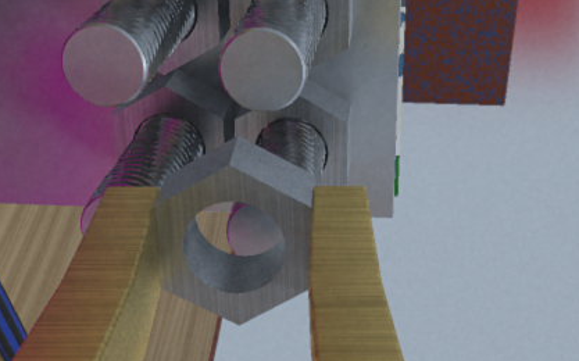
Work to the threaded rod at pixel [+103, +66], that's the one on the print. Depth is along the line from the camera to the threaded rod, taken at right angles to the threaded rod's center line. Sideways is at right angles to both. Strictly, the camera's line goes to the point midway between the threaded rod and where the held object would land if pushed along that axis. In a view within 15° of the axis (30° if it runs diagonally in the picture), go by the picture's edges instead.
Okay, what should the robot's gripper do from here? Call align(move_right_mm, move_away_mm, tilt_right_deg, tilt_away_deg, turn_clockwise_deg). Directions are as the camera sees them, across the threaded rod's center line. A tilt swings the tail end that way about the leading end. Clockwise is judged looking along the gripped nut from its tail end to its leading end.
align(-34.0, -6.1, -3, 2, 0)
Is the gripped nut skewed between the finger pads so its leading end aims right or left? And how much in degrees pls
0°
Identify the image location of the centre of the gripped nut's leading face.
(242, 213)
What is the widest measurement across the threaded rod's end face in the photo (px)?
85 px
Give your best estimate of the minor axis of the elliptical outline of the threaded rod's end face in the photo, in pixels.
74 px
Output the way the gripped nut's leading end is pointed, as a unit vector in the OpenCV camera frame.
[0.00, -0.42, 0.91]
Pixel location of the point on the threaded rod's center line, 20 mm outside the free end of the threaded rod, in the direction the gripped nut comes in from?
(66, 103)
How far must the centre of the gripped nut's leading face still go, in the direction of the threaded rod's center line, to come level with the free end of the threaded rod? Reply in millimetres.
9 mm
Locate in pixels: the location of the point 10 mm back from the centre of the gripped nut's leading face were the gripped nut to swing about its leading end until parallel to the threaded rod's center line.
(233, 239)
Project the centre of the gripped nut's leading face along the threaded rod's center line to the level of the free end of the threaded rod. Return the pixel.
(250, 192)
